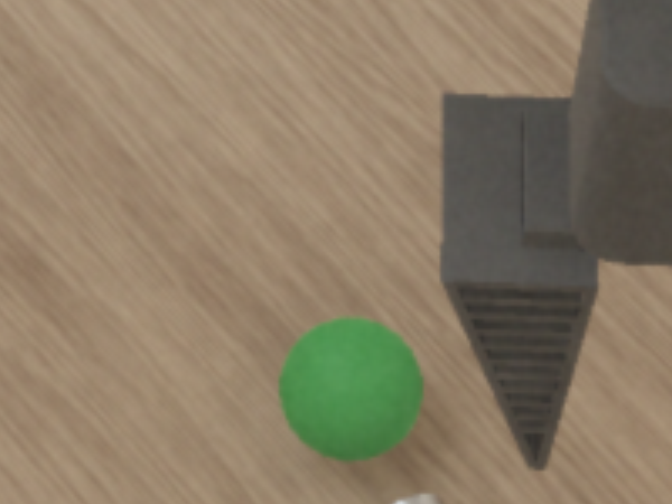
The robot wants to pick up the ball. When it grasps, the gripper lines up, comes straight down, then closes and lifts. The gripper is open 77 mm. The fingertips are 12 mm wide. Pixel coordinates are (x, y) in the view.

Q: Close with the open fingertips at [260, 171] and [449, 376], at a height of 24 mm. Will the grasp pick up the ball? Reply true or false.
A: false
